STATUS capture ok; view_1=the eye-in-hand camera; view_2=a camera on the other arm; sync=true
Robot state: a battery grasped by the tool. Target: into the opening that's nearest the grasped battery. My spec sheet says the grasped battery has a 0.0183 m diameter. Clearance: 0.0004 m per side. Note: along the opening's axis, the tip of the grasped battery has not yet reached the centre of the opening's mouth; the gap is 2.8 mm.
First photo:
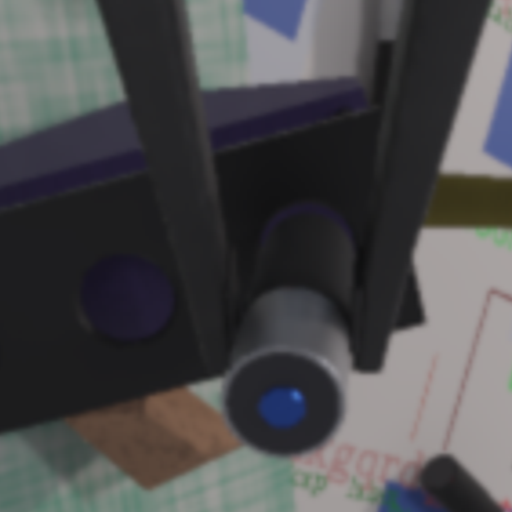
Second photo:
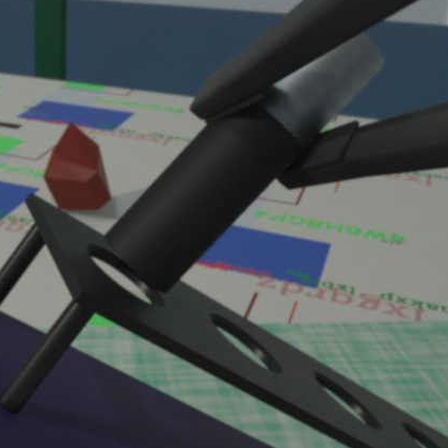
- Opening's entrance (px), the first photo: (307,252)
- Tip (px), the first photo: (307,256)
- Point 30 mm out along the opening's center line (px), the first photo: (318,300)
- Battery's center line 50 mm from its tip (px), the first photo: (290,361)
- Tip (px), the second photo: (134,264)
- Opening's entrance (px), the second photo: (125,274)
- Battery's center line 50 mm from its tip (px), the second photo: (297,91)
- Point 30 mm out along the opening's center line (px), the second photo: (210,163)
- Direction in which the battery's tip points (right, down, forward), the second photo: [-0.66, 0.74, 0.14]
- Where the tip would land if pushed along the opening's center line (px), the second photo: (126,274)
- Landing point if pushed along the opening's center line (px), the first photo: (306,252)

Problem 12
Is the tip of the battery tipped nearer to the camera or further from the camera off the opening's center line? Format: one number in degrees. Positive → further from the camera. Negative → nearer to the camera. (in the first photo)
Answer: -1

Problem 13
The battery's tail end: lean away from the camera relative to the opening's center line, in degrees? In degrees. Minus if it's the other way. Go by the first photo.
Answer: +1

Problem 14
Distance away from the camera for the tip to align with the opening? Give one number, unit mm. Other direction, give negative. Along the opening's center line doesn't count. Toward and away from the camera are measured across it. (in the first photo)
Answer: 0

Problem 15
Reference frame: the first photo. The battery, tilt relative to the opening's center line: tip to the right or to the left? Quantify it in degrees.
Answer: Right, 7°

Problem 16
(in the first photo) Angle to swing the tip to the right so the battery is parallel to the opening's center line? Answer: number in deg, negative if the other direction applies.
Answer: -7
